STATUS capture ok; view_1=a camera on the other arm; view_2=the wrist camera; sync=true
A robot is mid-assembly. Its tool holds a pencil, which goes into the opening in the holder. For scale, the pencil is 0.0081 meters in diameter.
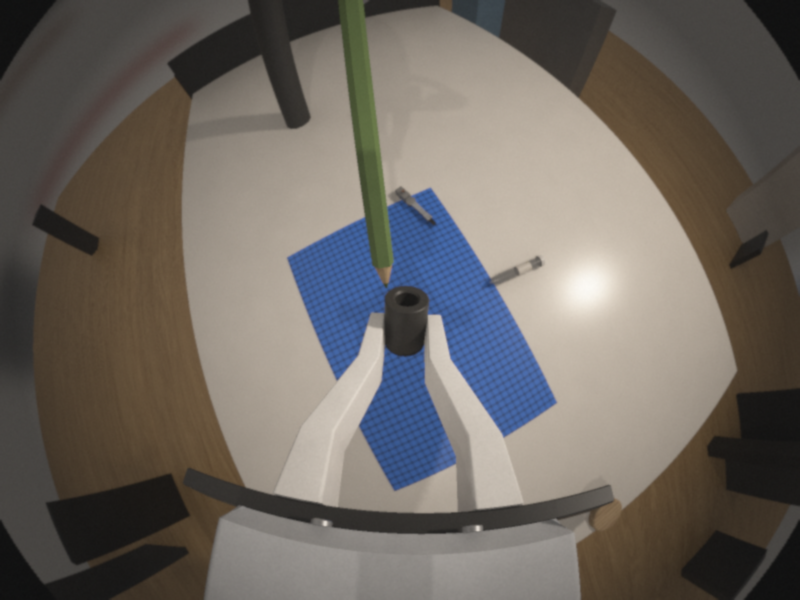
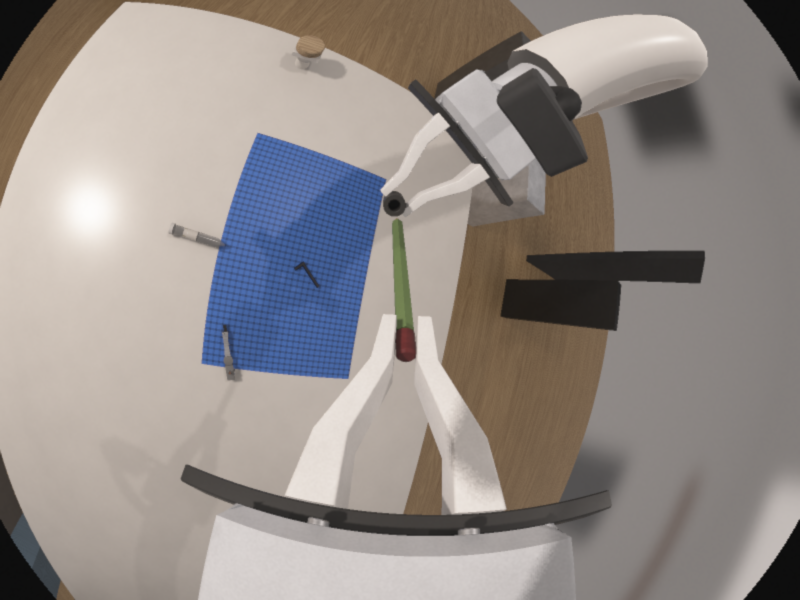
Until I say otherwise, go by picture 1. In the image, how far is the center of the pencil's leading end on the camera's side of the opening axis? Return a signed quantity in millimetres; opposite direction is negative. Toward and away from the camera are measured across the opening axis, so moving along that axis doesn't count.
-5.3

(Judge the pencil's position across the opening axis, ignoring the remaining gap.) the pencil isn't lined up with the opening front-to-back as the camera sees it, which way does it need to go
forward, toward the camera

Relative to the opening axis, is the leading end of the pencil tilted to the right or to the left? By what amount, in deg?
Right, 7°

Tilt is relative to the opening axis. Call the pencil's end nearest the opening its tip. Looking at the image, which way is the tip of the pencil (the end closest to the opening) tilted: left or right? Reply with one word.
right

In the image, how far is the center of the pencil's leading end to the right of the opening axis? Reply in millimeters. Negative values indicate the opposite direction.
-7.8

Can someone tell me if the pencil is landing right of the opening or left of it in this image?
It's landing left of it.

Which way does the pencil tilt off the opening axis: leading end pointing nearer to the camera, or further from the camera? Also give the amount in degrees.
Nearer, 8°

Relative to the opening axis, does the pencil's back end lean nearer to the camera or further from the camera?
Further

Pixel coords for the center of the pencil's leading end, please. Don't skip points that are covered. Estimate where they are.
(386, 287)

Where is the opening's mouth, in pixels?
(406, 298)

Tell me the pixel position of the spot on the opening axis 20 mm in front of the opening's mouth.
(409, 249)

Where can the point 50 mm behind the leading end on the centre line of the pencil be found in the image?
(368, 152)

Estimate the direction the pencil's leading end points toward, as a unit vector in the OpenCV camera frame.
[0.10, 0.87, 0.49]

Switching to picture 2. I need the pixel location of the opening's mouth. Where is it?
(394, 205)

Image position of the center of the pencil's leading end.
(396, 218)

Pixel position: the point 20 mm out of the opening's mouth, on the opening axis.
(395, 210)

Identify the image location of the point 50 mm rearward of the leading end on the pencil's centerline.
(399, 252)

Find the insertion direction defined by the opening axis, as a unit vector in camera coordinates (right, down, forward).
[-0.06, -0.48, 0.87]

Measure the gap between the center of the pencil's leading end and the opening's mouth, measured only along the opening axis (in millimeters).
0.6 mm

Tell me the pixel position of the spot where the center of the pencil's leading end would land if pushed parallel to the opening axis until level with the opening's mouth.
(396, 218)

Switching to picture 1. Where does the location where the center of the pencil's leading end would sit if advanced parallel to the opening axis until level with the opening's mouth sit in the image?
(386, 289)
